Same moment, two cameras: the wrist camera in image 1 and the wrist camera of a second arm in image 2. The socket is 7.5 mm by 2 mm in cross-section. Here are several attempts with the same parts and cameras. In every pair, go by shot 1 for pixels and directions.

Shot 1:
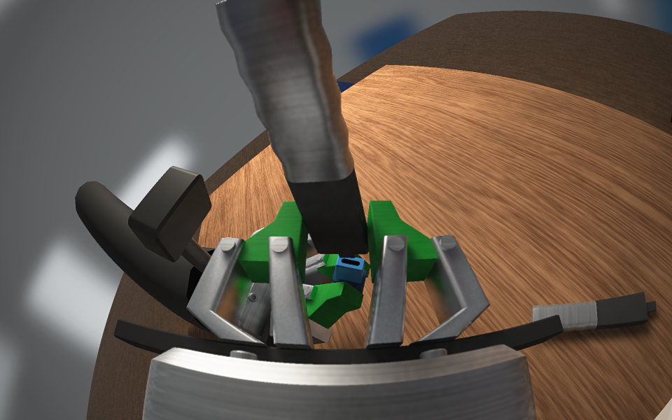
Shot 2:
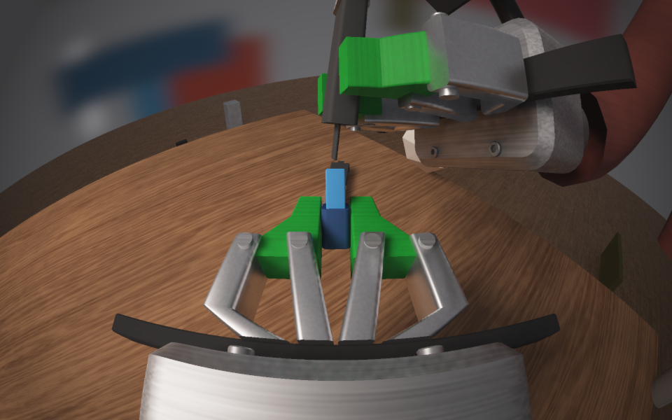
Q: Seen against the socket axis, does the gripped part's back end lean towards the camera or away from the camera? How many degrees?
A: 5° towards
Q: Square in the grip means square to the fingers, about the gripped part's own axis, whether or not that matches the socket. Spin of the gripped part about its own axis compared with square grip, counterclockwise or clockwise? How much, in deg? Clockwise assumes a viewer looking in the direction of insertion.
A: 6° clockwise
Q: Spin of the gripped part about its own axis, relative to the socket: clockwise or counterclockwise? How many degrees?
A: 8° counterclockwise
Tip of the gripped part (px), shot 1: [347, 256]
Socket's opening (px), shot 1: [350, 262]
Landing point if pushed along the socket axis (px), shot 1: [347, 260]
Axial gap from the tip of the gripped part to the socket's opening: 3.0 mm

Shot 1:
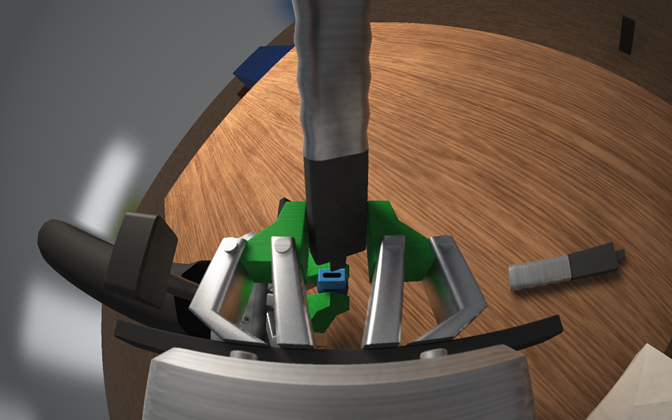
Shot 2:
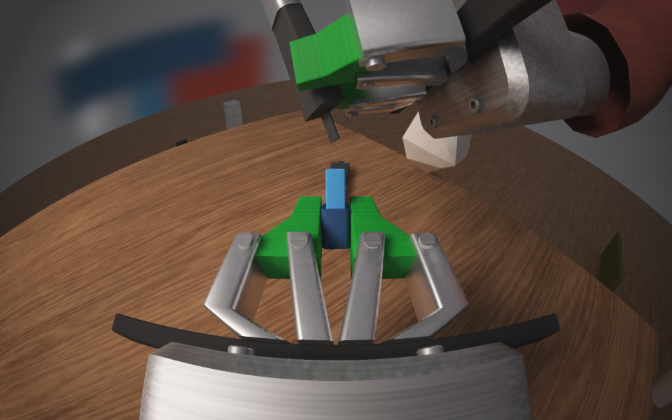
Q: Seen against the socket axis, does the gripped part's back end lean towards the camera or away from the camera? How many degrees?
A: 20° away
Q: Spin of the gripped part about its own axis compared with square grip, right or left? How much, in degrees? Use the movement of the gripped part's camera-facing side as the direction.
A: 22° right
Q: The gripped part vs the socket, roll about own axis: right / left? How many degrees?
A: 22° right
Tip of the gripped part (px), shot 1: [338, 268]
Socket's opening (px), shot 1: [332, 275]
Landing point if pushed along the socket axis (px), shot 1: [338, 275]
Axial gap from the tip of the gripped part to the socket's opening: 9.0 mm

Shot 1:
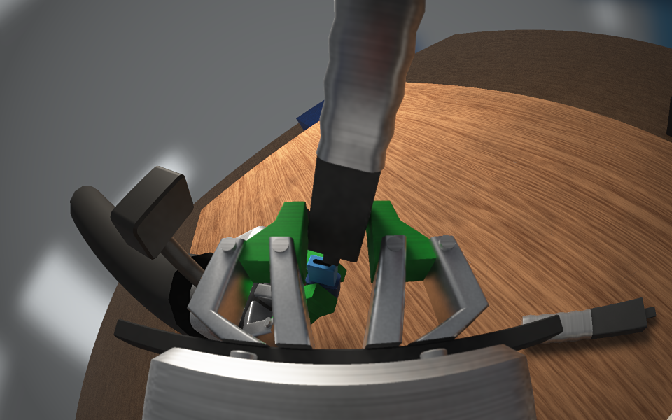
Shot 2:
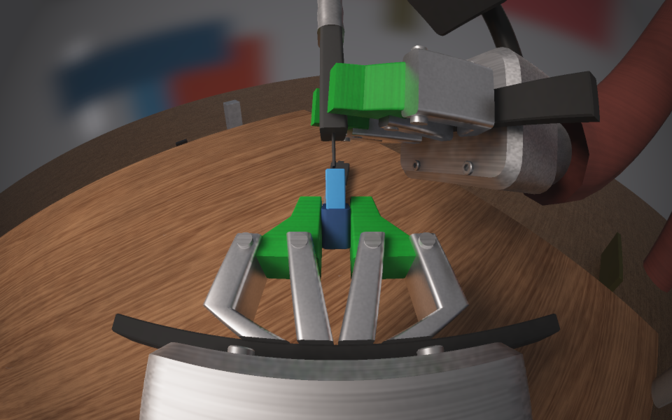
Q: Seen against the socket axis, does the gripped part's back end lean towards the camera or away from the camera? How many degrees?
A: 1° towards
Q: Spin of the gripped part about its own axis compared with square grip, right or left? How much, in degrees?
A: 14° left
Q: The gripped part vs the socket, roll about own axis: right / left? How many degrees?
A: 1° right
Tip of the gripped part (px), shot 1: [330, 263]
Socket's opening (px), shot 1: [322, 262]
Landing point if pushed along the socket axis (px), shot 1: [330, 264]
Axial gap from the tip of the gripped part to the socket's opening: 0.5 mm

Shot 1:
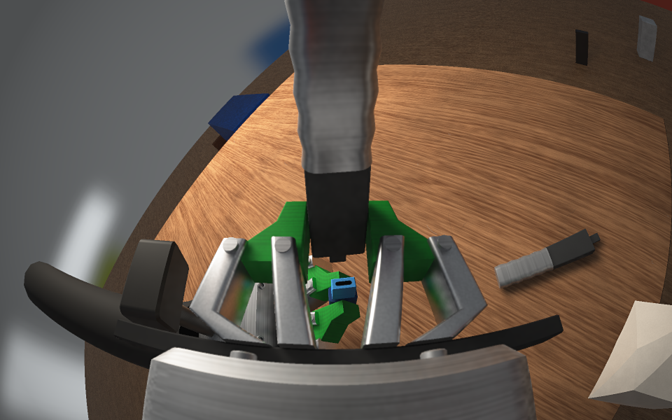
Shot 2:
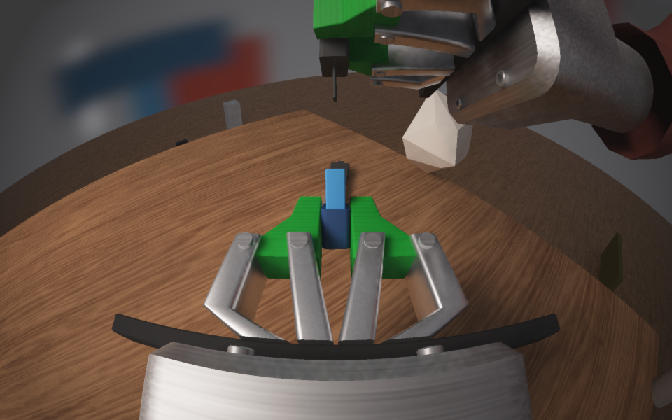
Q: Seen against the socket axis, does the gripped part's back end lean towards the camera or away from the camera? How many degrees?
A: 0°
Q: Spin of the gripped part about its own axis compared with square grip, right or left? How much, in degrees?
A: 6° right
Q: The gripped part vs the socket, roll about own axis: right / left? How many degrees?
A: 1° left
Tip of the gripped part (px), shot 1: [337, 261]
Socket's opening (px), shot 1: [343, 283]
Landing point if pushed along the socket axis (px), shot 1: [337, 284]
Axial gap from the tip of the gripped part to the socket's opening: 21.3 mm

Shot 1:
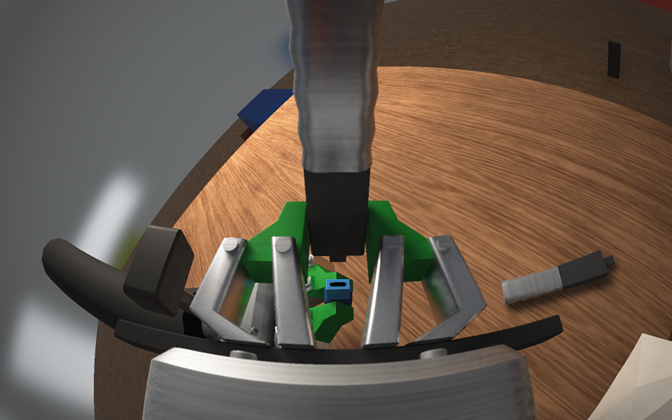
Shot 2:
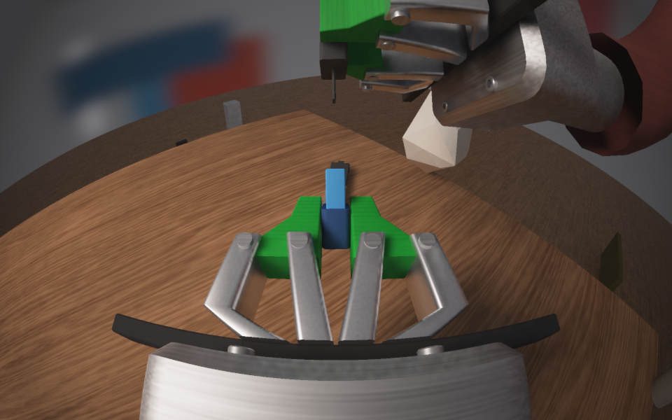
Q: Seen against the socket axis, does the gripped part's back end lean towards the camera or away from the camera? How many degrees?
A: 0°
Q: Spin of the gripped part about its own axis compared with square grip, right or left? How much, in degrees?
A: 0°
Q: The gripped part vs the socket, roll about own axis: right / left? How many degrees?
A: 0°
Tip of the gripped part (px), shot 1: [337, 261]
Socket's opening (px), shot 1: [338, 284]
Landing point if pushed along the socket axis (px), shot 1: [338, 284]
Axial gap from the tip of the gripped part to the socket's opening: 21.6 mm
